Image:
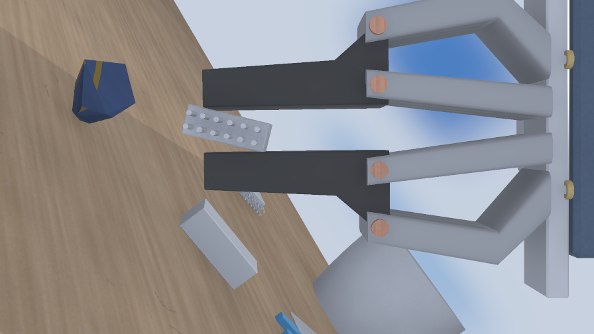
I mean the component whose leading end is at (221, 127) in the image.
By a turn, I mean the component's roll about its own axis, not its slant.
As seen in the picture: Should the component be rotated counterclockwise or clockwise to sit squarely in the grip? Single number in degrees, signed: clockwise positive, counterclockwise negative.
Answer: -14

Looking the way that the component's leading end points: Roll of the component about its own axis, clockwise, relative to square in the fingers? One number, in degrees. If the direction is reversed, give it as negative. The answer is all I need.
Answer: -14
